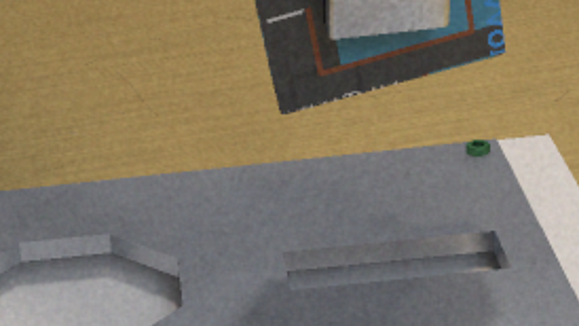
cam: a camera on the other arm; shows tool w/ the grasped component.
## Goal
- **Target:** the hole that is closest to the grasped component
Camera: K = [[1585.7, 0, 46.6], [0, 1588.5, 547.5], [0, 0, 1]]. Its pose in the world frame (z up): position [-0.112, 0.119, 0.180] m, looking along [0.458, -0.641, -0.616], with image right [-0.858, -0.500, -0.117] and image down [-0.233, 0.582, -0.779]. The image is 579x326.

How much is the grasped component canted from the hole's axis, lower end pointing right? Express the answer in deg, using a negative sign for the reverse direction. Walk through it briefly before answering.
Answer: Lower end at (385, 71)
10 mm back along its center line: (377, 24)
If it were straight, that would be at (386, 22)
The difference has a component of 8.8 px left
At about 5.14 px/mm, that's 8.8 / 5.14 = 1.7 mm
Its back end leans asin(1.7 / 10) = 10° that way, so its lower end points right
Final answer: 10
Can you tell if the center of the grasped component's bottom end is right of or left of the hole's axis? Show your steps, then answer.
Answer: Lower end at (385, 71), hole at (394, 259)
Gap along the axis ≈ 37.2 mm
Pushed straight in, it lands at (383, 236)
Its miss has a component of 11.2 px left
Scale that way ≈ 4.77 px/mm
Offset = 11.2 / 4.77 = 2.3 mm
Final answer: Left
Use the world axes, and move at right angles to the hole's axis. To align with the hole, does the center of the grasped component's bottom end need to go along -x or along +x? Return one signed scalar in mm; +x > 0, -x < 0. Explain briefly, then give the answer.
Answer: Move right ≈ 2.3 mm, along [-0.94, -0.35, 0.00]
Move farther from the camera ≈ -10.4 mm, along [0.35, -0.94, 0.00]
x: 2.3 × -0.94 + -10.4 × 0.35 = -5.8 mm
Final answer: -5.8
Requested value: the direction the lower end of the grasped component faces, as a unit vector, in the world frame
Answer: [-0.15, -0.09, -0.98]
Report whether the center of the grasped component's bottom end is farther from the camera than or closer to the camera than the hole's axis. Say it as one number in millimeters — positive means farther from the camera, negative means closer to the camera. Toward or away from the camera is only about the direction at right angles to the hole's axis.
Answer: 10.4
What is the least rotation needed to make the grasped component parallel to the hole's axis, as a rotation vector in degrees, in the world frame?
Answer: [5, -8, 0]
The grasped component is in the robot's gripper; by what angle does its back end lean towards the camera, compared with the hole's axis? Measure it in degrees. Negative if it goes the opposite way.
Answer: 2
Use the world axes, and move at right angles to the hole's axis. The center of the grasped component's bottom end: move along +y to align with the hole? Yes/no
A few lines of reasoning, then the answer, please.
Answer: Move right ≈ 2.3 mm, along [-0.94, -0.35, 0.00]
Move farther from the camera ≈ -10.4 mm, along [0.35, -0.94, 0.00]
y: 2.3 × -0.35 + -10.4 × -0.94 = 9.0 mm
Final answer: Yes
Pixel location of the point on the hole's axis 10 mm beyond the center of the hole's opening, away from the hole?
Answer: (395, 217)
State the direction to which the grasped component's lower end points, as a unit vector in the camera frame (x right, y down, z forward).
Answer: [0.29, 0.75, 0.60]
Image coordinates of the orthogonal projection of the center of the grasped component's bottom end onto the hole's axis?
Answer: (397, 91)
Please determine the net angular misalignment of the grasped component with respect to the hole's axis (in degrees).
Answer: 10
